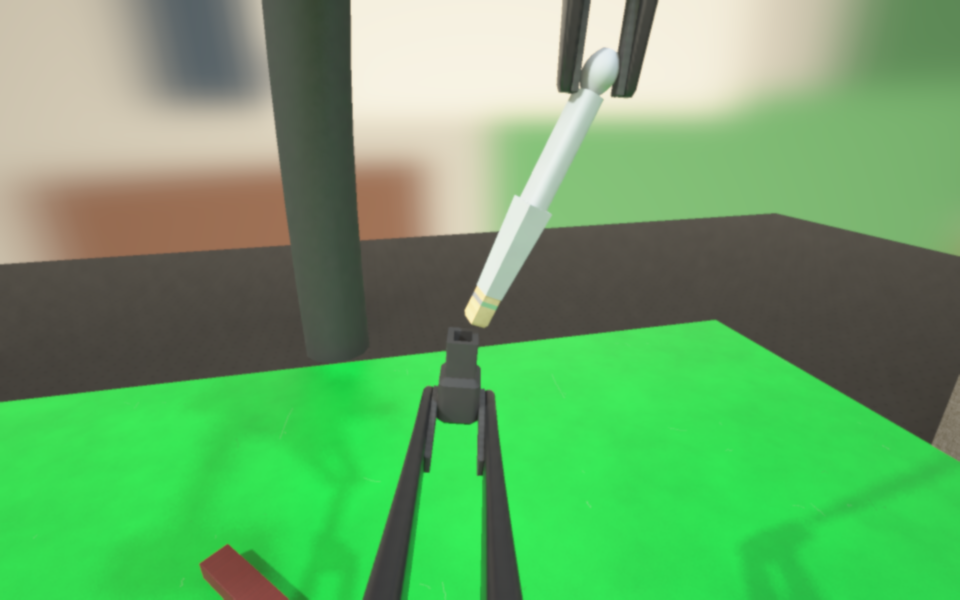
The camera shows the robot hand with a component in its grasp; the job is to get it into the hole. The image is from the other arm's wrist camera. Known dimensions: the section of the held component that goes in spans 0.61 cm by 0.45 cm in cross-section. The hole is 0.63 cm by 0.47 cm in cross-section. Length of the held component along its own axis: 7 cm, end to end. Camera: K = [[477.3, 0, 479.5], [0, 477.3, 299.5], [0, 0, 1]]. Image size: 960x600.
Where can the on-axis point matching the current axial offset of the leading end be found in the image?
(463, 324)
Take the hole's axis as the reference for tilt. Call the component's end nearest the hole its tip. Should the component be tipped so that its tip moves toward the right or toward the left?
Its tip should move toward the right.
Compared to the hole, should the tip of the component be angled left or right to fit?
Right.
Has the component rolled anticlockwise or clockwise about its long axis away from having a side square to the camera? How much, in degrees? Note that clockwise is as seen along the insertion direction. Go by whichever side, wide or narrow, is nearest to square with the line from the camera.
anticlockwise, 29.8°
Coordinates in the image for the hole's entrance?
(463, 335)
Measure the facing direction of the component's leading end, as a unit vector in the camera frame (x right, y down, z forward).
[-0.43, 0.86, 0.27]
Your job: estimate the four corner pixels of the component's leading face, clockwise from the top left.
(465, 314), (477, 318), (484, 327), (471, 324)
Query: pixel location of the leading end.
(474, 321)
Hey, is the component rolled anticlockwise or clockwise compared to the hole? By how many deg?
anticlockwise, 20.5°
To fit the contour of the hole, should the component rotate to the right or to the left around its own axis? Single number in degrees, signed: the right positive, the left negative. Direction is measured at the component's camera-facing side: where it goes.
-20.5
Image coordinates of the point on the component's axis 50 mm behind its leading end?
(567, 136)
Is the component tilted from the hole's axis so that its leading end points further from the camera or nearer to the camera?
nearer
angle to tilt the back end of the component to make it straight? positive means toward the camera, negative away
+3.9°
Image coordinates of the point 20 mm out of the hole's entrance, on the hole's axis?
(468, 260)
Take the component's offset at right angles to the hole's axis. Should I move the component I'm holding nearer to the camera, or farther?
I should move it nearer.
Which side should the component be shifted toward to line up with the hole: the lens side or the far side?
the lens side
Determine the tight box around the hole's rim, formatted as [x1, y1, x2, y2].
[453, 329, 472, 341]
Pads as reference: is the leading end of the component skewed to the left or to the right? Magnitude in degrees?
left, 21.0°
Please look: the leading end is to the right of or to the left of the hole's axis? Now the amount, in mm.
right, 2.6 mm
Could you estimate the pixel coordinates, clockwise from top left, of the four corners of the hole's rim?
(454, 329), (472, 331), (472, 341), (453, 340)
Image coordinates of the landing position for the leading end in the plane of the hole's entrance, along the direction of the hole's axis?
(473, 332)
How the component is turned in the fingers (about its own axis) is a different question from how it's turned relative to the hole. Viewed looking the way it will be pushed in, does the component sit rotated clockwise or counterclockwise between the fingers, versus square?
counterclockwise
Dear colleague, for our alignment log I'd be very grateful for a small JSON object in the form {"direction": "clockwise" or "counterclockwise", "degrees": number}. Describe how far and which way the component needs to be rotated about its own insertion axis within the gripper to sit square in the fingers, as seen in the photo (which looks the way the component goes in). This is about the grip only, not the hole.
{"direction": "clockwise", "degrees": 21.2}
